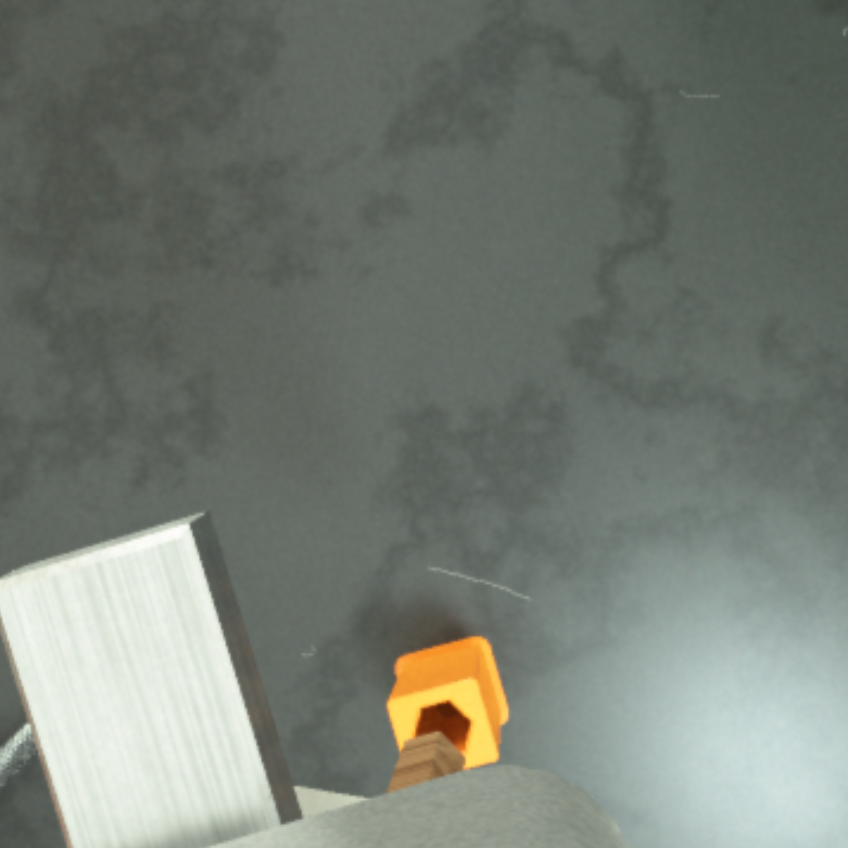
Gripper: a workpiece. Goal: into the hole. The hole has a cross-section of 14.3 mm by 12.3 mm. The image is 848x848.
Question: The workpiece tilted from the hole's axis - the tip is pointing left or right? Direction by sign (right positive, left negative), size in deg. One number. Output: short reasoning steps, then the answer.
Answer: Tip at (430, 766)
10 mm back along its center line: (426, 784)
If it were straight, that would be at (425, 789)
The difference has a component of 0.4 px right
At about 6.33 px/mm, that's 0.4 / 6.33 = 0.1 mm
Its tail end leans asin(0.1 / 10) = 1° that way, so its tip points left
So: -1

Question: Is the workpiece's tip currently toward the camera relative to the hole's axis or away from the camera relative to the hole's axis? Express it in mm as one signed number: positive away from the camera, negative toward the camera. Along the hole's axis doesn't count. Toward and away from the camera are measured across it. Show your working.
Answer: Tip at (430, 766), hole at (442, 730)
Gap along the axis ≈ 63.9 mm
Pushed straight in, it lands at (455, 664)
Its miss has a component of 67.1 px toward the camera
Scale that way ≈ 4.24 px/mm
Offset = 67.1 / 4.24 = 15.8 mm
So: -15.8
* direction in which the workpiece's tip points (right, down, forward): [0.08, 0.08, 0.99]
